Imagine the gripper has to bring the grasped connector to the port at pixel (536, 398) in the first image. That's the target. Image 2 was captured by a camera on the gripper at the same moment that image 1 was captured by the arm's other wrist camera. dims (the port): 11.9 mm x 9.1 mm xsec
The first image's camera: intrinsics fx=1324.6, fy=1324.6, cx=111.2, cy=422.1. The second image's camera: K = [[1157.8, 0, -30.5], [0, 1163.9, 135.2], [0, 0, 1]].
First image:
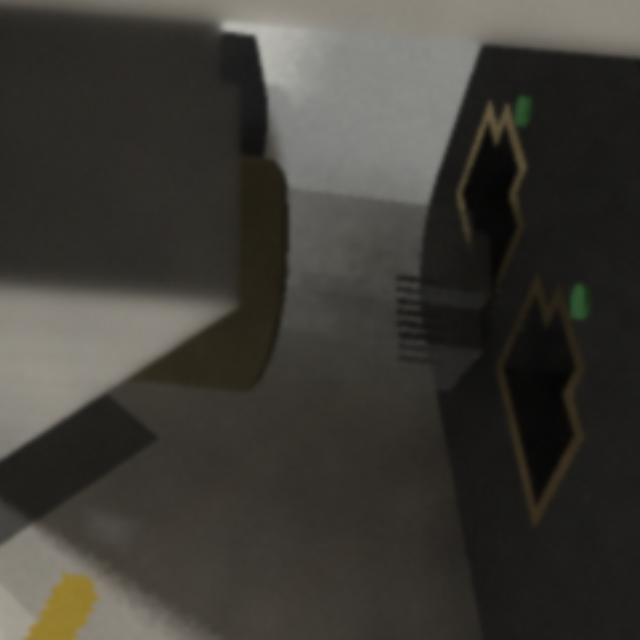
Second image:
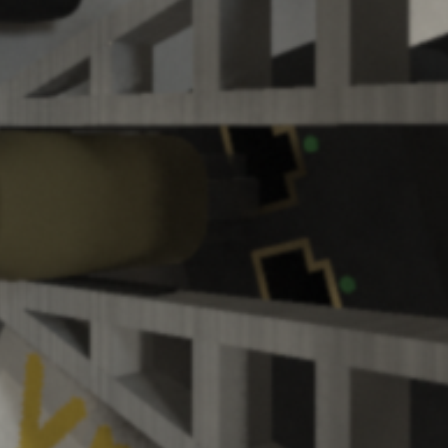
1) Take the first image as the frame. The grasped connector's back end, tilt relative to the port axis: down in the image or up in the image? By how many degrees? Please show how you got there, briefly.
Leading end at (464, 301)
10 mm back along its center line: (332, 286)
If it were straight, that would be at (330, 291)
The difference has a component of 5.4 px up in the image
At about 13.7 px/mm, that's 5.4 / 13.7 = 0.4 mm
Its back end leans asin(0.4 / 10) = 2° that way, so its leading end points down in the image
Answer: up, 2°
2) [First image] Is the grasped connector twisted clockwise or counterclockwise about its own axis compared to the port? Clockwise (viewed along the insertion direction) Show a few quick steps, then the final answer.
Across its leading end, its midline runs from (460, 235) to (468, 371)
Matched to the port, that would run from (452, 249) to (476, 358)
So it's rolled about 16° clockwise
Answer: clockwise
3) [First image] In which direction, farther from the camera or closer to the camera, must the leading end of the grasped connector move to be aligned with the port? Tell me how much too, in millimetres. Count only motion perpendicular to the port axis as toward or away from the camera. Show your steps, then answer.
The first image: leading end at (464, 301), port at (536, 398)
The second image: leading end at (224, 196), port at (292, 296)
Let g be the gap along the axis, d the offset away from the first image's camera, and s the offset downward in the first image
s ≈ -6.2 mm
In the first image it looks 5.7 mm out along the axis: 0.94 g + 0.35 d + 0.01 s = 5.7
In the second image it looks -14.9 mm across the axis (down is positive): -0.69 d + 0.73 s = -14.9
Solving: g = 0.5 mm, d = 15.0 mm
Answer: closer, 15.0 mm
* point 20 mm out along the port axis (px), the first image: (221, 375)
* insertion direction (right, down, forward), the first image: [1.00, 0.07, 0.05]
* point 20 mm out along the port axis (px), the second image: (201, 312)
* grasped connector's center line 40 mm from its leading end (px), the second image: (34, 204)
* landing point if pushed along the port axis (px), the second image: (226, 196)
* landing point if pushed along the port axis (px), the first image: (470, 302)
